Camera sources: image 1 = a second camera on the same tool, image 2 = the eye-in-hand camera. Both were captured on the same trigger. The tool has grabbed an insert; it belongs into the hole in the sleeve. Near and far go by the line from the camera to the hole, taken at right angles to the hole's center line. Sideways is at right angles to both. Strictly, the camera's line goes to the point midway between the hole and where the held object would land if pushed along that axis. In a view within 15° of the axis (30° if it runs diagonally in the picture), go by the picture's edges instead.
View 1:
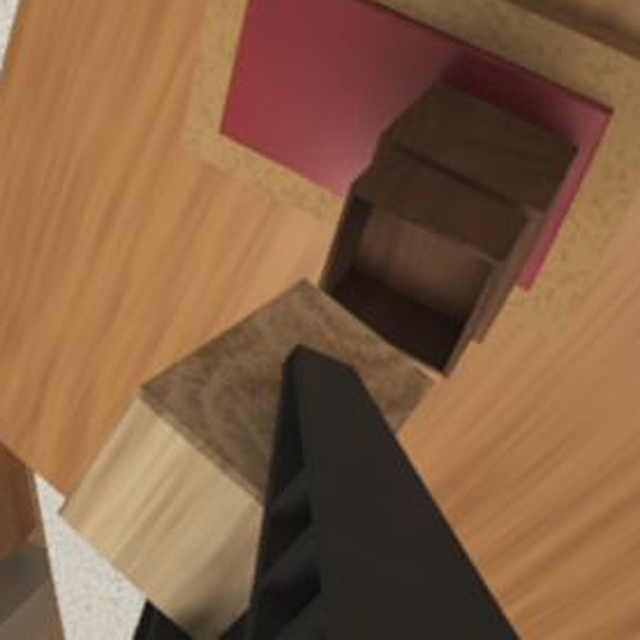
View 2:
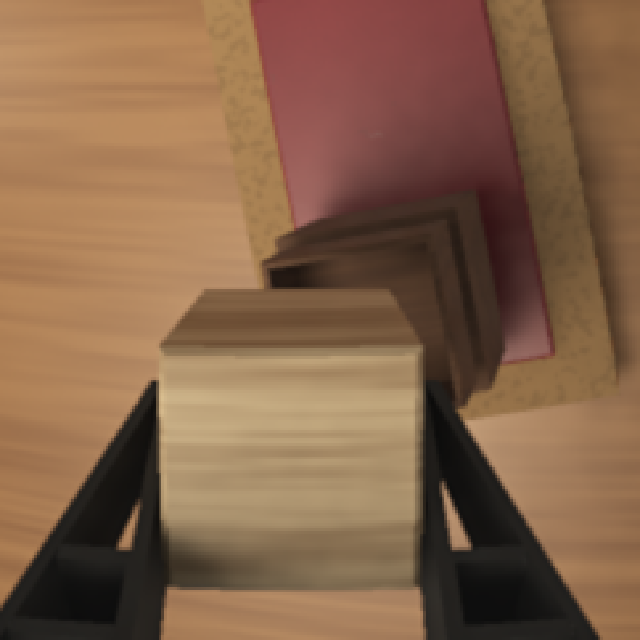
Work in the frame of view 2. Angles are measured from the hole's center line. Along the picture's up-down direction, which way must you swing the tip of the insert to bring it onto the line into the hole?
Upward
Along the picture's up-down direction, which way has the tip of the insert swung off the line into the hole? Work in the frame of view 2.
Downward
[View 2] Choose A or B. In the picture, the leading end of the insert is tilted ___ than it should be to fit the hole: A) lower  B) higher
A
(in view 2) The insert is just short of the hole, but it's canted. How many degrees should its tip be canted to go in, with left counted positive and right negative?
-15°
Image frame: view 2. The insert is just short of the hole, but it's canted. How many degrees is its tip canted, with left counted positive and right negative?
+15°
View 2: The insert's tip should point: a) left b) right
b
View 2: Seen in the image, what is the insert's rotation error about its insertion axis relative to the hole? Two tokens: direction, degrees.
clockwise 11
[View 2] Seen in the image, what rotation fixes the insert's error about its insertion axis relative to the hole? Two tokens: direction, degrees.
anticlockwise 11
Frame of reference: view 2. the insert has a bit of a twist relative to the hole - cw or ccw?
cw
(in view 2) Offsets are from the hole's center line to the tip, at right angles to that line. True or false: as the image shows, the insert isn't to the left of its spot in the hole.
False
